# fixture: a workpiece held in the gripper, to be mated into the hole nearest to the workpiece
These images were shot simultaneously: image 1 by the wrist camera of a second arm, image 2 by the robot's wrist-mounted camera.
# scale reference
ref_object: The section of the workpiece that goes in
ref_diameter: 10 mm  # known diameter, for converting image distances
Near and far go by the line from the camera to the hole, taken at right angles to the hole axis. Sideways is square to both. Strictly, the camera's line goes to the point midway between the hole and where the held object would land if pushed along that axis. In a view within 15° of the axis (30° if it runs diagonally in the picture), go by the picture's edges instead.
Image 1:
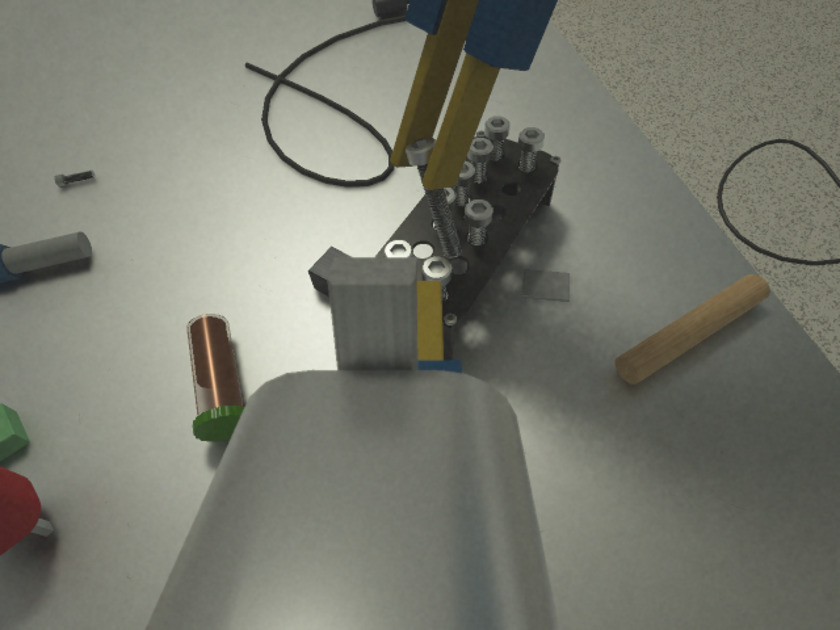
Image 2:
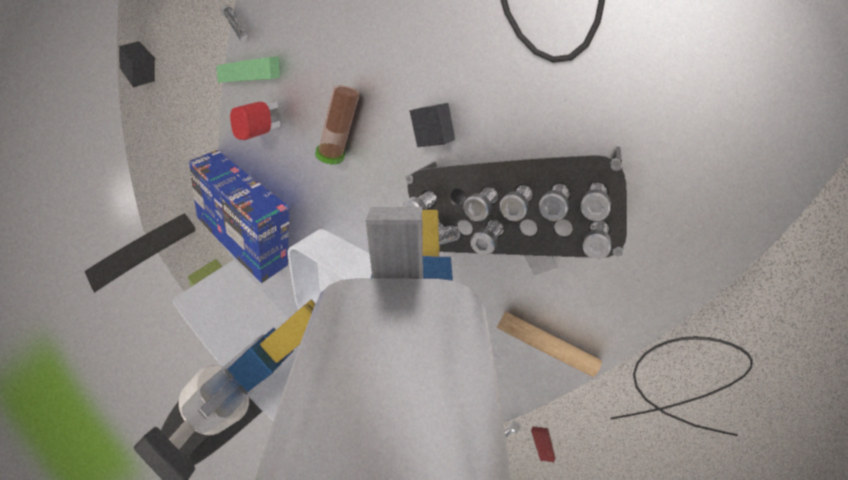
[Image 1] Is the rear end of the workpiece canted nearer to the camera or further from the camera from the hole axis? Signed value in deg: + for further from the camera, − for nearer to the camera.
16
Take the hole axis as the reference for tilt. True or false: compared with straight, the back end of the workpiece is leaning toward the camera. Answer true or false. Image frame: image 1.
false
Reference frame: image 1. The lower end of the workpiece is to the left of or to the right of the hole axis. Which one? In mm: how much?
3 mm left
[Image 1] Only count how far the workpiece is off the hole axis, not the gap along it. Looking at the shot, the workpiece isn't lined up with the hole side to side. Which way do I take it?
Right
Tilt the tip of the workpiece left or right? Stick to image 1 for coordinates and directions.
Left
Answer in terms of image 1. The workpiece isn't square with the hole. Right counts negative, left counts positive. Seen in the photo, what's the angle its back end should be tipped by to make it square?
-14°
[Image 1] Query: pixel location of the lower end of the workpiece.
(453, 253)
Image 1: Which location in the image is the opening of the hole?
(457, 264)
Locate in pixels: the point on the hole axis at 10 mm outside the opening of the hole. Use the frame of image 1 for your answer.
(458, 253)
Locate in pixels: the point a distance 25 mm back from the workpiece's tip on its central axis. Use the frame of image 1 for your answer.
(441, 214)
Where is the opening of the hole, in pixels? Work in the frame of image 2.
(464, 228)
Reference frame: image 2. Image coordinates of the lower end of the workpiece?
(453, 232)
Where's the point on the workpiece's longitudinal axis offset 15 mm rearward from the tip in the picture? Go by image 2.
(444, 235)
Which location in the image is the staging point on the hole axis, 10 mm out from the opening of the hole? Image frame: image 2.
(458, 234)
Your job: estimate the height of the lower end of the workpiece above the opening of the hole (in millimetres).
11
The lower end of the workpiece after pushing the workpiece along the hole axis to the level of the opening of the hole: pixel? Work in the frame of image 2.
(460, 225)
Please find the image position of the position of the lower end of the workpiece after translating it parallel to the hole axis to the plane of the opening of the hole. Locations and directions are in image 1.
(453, 266)
